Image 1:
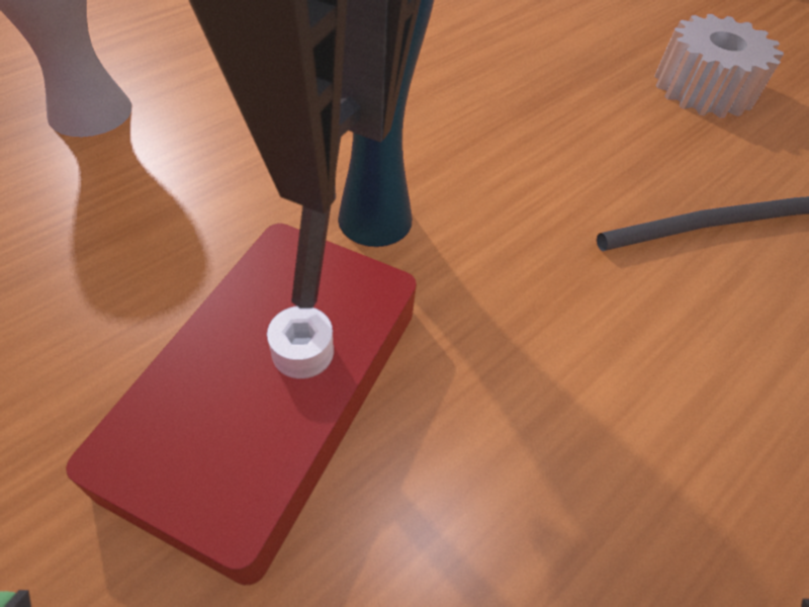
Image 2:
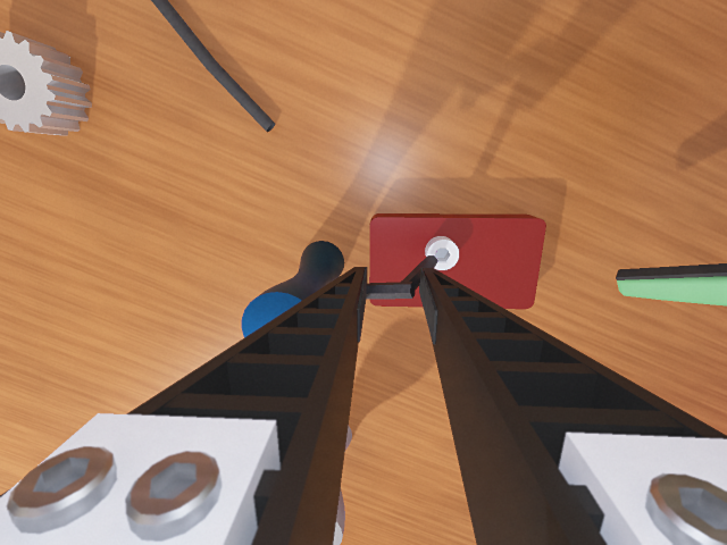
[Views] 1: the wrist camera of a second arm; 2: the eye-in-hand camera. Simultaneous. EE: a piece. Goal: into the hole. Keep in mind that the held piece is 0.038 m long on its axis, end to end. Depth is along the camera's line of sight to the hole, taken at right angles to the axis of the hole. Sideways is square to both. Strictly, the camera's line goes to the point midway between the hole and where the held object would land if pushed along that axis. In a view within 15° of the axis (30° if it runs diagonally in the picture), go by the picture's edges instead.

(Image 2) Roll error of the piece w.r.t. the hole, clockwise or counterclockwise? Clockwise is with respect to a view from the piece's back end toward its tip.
Counterclockwise
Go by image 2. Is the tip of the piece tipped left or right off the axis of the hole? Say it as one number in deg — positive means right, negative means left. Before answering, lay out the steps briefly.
Tip at (431, 260)
30 mm back along its center line: (409, 284)
If it were straight, that would be at (444, 287)
The difference has a component of 29.7 px left
At about 3.29 px/mm, that's 29.7 / 3.29 = 9.0 mm
Its back end leans asin(9.0 / 30) = 17° that way, so its tip points right
Final answer: 17
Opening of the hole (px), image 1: (299, 332)
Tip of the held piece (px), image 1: (304, 303)
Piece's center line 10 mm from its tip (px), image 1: (309, 259)
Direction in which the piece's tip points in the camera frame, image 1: [-0.19, 0.81, 0.55]
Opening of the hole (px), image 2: (443, 255)
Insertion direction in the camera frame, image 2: [0.06, -0.30, 0.95]
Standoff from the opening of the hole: 2.8 mm
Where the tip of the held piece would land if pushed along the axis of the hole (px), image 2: (430, 259)
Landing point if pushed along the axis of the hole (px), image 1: (305, 311)
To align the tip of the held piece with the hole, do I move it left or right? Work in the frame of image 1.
Left
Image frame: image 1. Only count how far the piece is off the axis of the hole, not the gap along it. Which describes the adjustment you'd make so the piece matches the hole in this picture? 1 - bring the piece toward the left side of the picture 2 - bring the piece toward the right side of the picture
1
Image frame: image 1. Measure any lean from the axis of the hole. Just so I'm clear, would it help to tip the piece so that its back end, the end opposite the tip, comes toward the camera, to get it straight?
Yes
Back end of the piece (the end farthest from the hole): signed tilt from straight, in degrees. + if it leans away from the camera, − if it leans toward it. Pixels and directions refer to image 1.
17°
